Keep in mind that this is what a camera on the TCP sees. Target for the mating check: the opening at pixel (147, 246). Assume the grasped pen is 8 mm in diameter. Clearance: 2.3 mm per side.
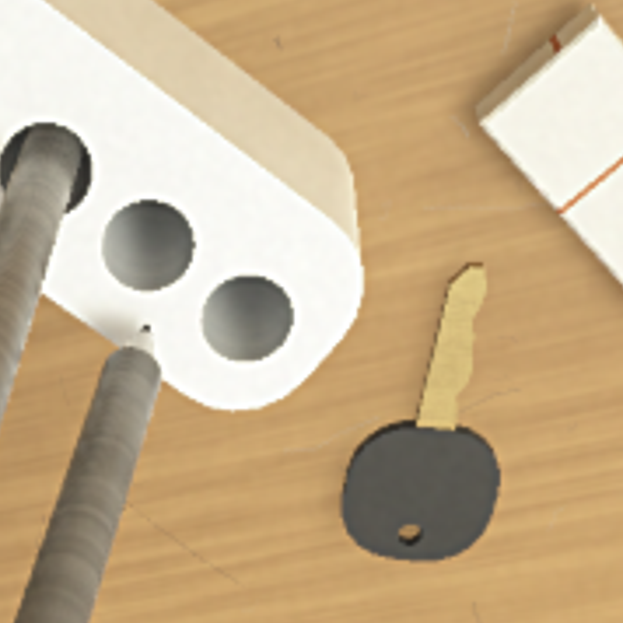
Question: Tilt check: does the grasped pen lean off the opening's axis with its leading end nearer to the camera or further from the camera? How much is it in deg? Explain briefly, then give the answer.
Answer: If it were straight, the grasped pen would be seen about 23° from end-on
It's seen about 30° from end-on
Its tail end leans 30 - 23 = 7° further from the camera, so its leading end points nearer to the camera
Final answer: Nearer, 7 deg
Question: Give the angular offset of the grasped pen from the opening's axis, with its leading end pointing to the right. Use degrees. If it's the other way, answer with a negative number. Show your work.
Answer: Leading end at [147, 326]
50 mm back along its center line: [79, 538]
If it were straight, that would be at [118, 502]
The difference has a component of 33.3 px to the left
At about 8.68 px/mm, that's 33.3 / 8.68 = 3.8 mm
Its tail end leans asin(3.8 / 50) = 4° that way, so its leading end points to the right
Final answer: +4
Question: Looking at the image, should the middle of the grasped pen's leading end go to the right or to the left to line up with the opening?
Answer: Left
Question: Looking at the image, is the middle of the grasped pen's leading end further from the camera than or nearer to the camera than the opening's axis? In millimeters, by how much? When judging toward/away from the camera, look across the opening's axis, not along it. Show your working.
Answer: Leading end at [147, 326], opening at [147, 246]
Gap along the axis ≈ 1.9 mm
Pushed straight in, it lands at [148, 321]
Its miss has a component of 73.9 px further from the camera
Scale that way ≈ 7.15 px/mm
Offset = 73.9 / 7.15 = 10.3 mm
Final answer: Further, 10.3 mm
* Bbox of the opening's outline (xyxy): [101, 199, 195, 291]
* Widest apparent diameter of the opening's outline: 95 px
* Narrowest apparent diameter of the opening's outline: 91 px
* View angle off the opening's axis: 20 deg
